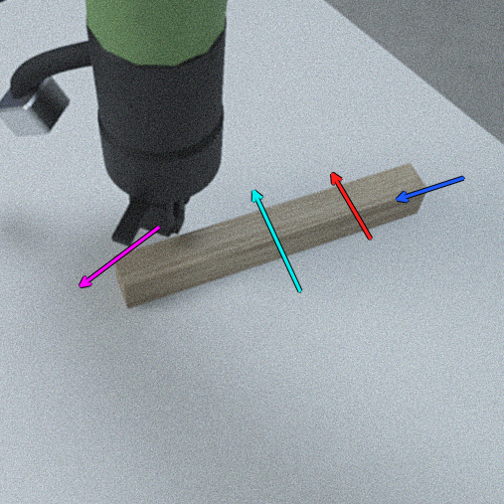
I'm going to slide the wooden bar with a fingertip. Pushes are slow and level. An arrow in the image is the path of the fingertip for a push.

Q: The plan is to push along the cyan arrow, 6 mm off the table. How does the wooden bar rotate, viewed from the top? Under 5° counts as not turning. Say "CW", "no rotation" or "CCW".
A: CCW
